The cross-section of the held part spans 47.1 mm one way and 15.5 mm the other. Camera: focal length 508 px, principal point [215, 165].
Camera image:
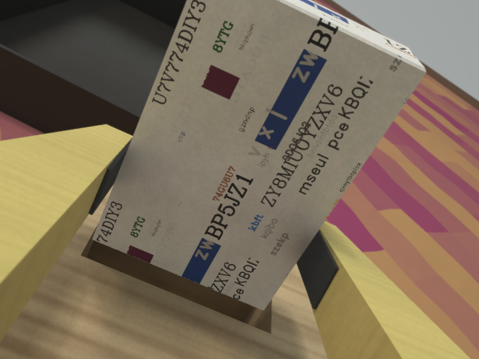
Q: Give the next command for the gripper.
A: It's lined up and straight, so guide it straight in.
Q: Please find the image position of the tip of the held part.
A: [183, 257]
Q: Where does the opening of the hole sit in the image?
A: [184, 268]
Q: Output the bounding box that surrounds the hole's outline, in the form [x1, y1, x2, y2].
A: [80, 208, 272, 333]
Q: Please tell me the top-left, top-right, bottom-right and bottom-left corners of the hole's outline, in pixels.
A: [106, 208], [272, 279], [271, 333], [80, 255]
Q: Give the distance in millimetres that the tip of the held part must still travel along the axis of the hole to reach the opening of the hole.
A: 4.5 mm
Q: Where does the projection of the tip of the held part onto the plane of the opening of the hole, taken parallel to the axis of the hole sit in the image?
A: [177, 269]
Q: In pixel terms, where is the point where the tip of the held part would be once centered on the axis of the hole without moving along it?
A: [191, 256]
